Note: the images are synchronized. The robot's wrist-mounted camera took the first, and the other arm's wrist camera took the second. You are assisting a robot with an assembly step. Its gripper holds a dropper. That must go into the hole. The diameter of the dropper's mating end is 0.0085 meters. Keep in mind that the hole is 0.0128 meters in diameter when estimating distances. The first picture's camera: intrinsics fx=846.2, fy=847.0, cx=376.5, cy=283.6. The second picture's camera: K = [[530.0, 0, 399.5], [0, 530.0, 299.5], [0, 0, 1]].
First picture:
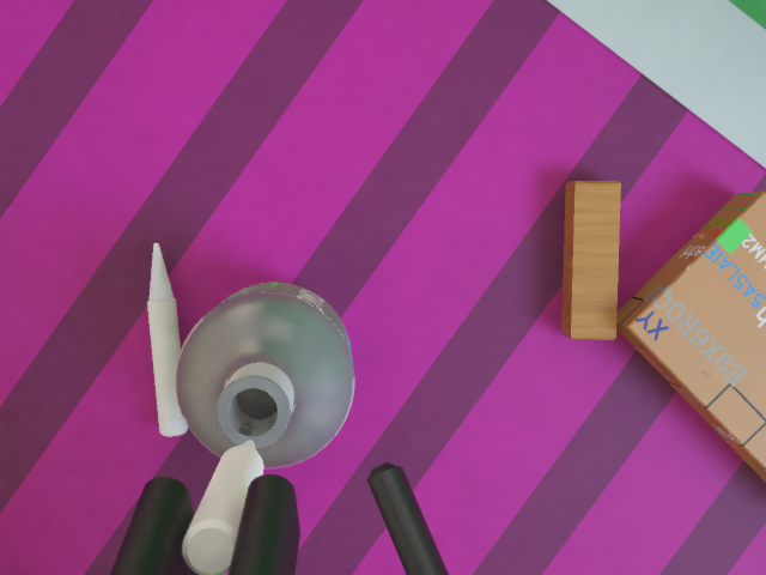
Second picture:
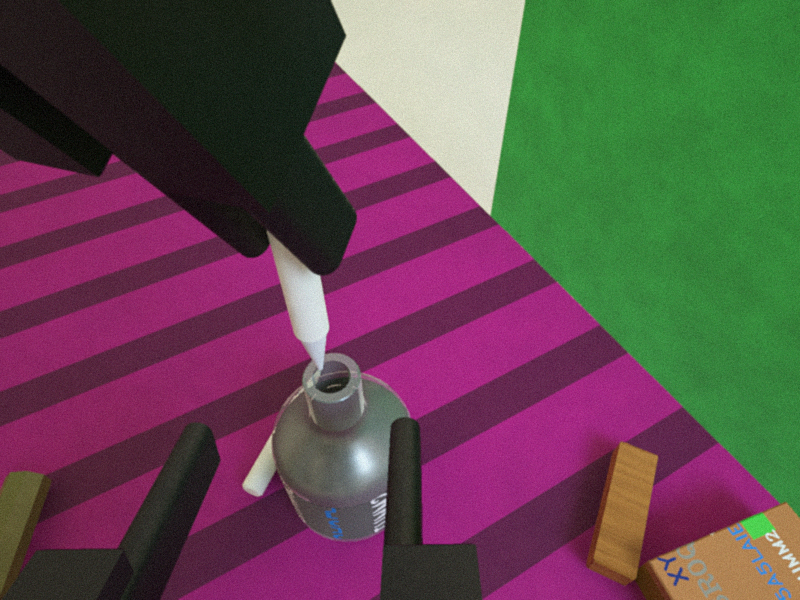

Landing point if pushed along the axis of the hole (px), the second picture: (324, 388)
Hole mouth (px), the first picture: (253, 412)
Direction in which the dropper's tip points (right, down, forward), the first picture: [-0.05, -0.07, 1.00]
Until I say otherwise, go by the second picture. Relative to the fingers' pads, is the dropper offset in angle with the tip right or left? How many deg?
Left, 6 degrees
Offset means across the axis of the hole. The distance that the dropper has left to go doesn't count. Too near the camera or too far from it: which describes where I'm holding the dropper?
Too near the camera.
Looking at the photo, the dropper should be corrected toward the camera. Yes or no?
No
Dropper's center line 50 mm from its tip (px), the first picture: (224, 513)
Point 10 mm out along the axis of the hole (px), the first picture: (249, 421)
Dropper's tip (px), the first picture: (250, 443)
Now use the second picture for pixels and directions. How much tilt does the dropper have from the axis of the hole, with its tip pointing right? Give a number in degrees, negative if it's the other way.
0
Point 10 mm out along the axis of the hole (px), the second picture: (328, 360)
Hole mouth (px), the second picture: (331, 376)
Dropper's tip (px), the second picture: (320, 367)
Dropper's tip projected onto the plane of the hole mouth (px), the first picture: (254, 430)
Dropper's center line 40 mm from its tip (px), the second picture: (300, 281)
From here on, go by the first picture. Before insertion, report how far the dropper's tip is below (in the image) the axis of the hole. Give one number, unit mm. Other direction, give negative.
4.9
